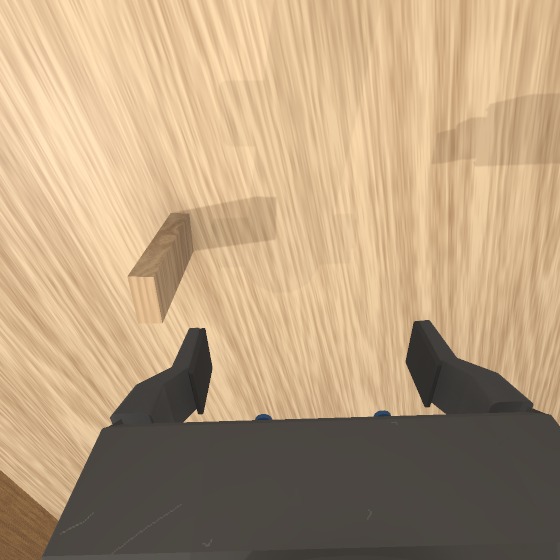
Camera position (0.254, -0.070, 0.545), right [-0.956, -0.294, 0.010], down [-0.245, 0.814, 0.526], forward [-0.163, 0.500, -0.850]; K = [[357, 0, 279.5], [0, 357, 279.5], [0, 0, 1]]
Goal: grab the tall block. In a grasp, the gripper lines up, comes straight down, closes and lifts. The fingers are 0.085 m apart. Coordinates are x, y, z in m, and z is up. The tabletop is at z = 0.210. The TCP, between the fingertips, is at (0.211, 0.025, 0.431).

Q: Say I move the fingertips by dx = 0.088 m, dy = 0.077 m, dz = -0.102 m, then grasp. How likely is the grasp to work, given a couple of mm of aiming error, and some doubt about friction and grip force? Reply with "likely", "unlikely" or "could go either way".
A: could go either way

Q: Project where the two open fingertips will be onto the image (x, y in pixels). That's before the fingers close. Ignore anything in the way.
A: (93, 302) and (207, 298)
